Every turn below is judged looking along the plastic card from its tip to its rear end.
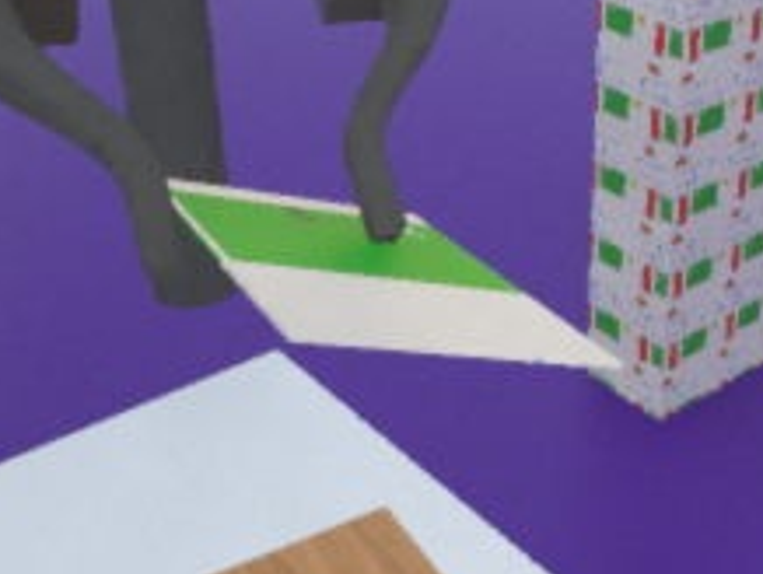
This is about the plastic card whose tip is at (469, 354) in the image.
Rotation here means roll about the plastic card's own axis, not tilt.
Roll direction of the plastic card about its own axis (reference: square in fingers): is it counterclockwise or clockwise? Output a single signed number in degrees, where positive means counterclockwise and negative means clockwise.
-16.9
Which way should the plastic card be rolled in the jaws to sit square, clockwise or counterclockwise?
Counterclockwise
